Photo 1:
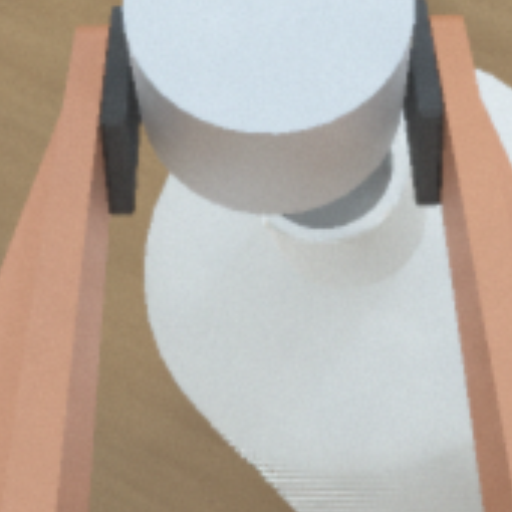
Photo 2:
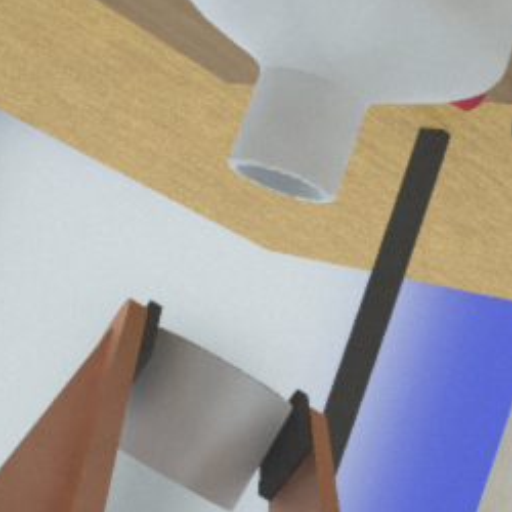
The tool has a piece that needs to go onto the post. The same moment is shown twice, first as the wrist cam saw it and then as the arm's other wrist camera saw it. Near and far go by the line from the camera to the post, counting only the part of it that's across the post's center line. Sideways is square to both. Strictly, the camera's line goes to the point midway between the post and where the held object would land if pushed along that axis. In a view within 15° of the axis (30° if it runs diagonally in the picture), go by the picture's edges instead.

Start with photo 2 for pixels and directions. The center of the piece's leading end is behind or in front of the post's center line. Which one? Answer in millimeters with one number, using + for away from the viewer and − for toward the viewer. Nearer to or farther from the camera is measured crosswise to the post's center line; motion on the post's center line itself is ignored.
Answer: -5
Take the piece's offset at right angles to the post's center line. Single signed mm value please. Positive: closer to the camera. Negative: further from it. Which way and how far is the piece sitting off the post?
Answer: 5
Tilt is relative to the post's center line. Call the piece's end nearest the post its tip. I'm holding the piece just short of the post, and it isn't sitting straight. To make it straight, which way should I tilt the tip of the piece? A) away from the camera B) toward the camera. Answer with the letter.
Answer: B
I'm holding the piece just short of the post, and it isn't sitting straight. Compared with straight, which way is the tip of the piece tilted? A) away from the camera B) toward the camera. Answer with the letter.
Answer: A
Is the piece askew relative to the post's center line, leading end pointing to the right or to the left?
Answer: right
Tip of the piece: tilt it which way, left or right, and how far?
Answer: 10.4° to the left
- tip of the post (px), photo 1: (326, 166)
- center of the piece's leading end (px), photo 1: (271, 94)
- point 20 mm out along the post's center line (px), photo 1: (289, 85)
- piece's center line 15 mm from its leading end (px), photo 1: (269, 13)
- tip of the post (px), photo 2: (280, 182)
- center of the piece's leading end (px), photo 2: (222, 366)
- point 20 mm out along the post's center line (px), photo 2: (235, 309)
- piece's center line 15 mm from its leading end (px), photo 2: (169, 458)
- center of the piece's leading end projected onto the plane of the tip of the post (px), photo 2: (289, 179)
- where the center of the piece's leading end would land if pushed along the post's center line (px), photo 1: (327, 210)
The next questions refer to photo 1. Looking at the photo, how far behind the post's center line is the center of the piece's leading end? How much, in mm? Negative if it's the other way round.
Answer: -5
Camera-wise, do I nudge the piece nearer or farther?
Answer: farther
